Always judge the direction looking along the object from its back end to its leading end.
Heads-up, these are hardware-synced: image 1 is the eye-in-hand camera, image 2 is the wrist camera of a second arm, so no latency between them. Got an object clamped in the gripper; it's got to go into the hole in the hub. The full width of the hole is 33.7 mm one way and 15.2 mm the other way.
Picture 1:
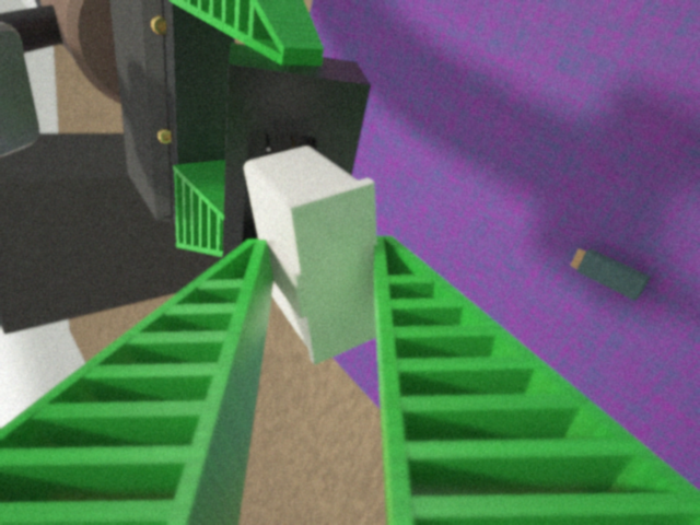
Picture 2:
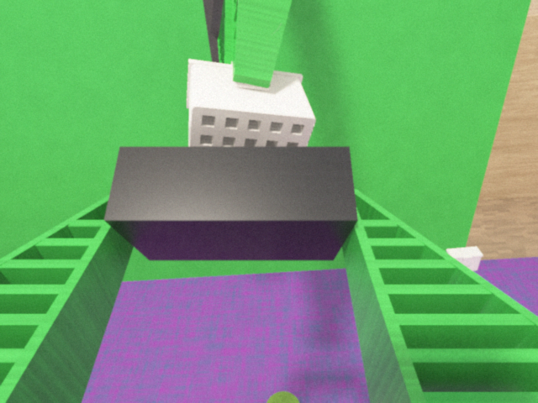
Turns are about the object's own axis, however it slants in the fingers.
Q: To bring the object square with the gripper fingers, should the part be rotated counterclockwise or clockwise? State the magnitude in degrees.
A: 2 degrees clockwise
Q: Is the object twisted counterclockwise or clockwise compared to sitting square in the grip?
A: Counterclockwise
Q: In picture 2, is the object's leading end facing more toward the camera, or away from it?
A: Toward
